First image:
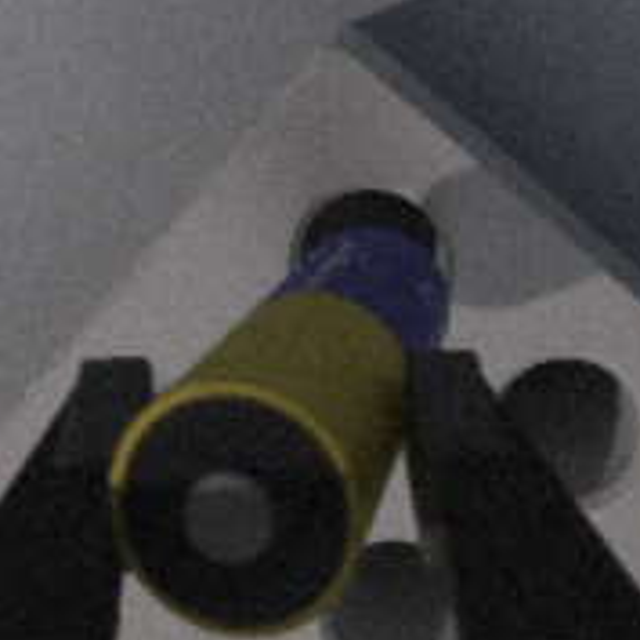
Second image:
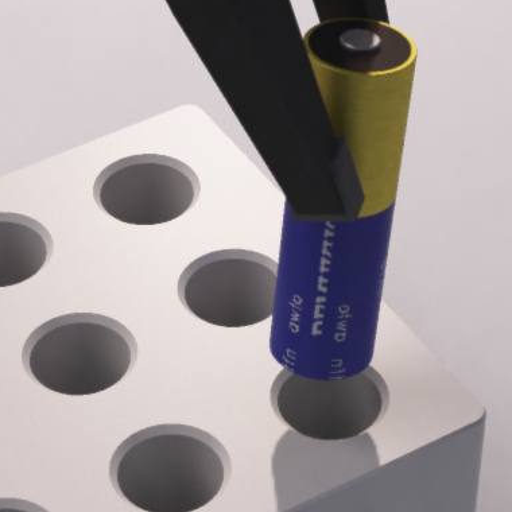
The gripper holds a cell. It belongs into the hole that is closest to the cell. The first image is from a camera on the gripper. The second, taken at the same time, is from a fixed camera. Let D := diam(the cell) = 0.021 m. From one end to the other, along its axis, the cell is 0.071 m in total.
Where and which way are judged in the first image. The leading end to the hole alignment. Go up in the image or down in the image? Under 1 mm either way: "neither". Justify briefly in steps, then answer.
Leading end at (372, 303), hole at (371, 263)
Gap along the axis ≈ 13.3 mm
Pushed straight in, it lands at (372, 277)
Its miss has a component of 14.1 px down in the image
Scale that way ≈ 6.73 px/mm
Offset = 14.1 / 6.73 = 2.1 mm
Final answer: up

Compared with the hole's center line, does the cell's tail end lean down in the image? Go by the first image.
no

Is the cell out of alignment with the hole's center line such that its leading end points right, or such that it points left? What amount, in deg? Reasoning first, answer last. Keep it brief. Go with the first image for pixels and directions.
Leading end at (372, 303)
50 mm back along its center line: (288, 427)
If it were straight, that would be at (373, 450)
The difference has a component of 84.8 px left
At about 10.59 px/mm, that's 84.8 / 10.59 = 8.0 mm
Its tail end leans asin(8.0 / 50) = 9° that way, so its leading end points right
Final answer: 9° right
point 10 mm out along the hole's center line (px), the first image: (371, 281)
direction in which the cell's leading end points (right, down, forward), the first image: [0.25, -0.07, 0.96]
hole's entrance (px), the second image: (329, 396)
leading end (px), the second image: (321, 349)
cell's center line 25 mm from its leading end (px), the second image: (334, 247)
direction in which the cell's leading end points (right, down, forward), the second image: [-0.05, 0.79, 0.60]
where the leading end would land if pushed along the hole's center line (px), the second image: (319, 394)

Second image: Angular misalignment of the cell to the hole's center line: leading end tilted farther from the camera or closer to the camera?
closer

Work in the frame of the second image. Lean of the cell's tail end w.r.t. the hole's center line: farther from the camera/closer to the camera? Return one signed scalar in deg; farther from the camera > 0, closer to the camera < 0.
8
